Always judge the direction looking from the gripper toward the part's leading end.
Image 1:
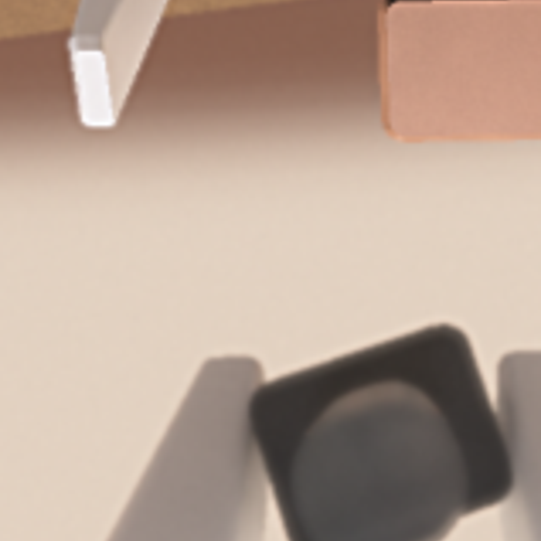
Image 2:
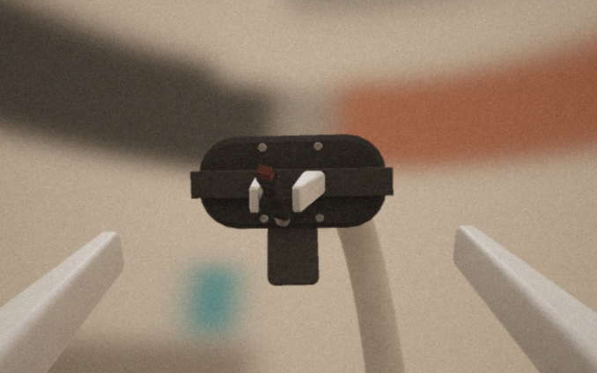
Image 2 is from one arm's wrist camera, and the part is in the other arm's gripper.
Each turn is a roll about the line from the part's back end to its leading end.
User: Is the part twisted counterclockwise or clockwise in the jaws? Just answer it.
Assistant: counterclockwise
